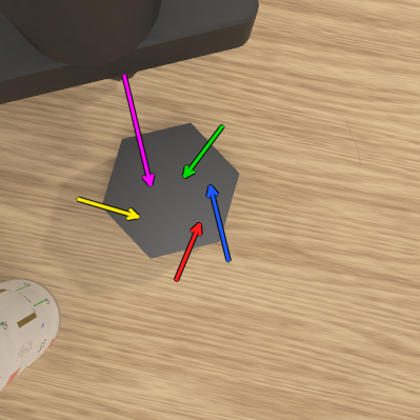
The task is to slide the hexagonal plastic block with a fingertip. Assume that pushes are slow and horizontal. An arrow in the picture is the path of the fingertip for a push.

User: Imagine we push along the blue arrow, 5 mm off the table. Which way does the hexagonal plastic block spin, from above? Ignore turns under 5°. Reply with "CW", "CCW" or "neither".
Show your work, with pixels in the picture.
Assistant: The push goes from [228, 260] to [210, 186].
In the picture, it goes mostly up.
The center of mass is at [172, 192].
The push's line passes right of the center of mass.
Pushing up, right of the center of mass, turns it counterclockwise.
Answer: CCW
